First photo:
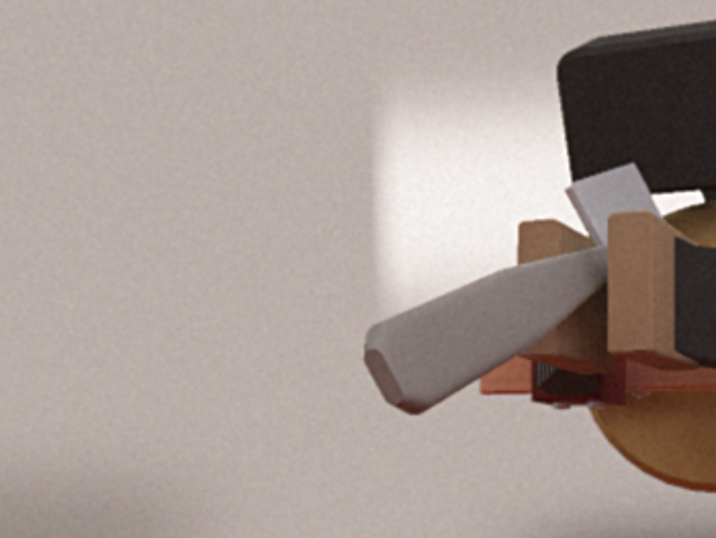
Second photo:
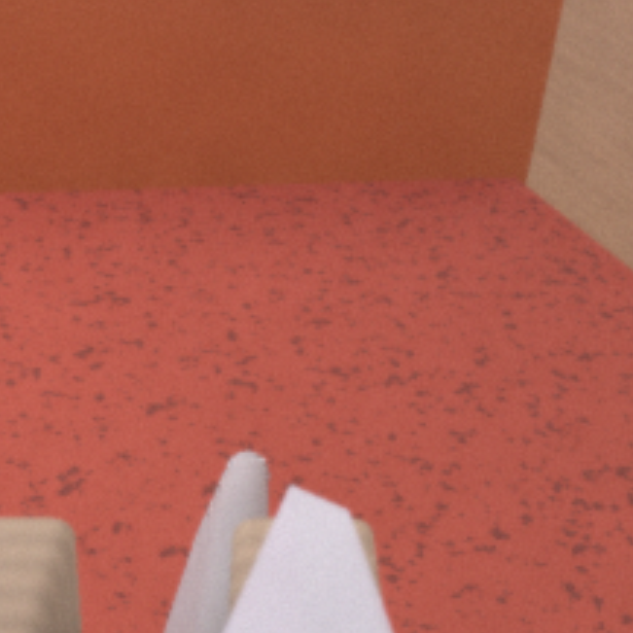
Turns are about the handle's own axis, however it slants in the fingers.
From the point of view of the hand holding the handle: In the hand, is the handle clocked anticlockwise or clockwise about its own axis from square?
clockwise
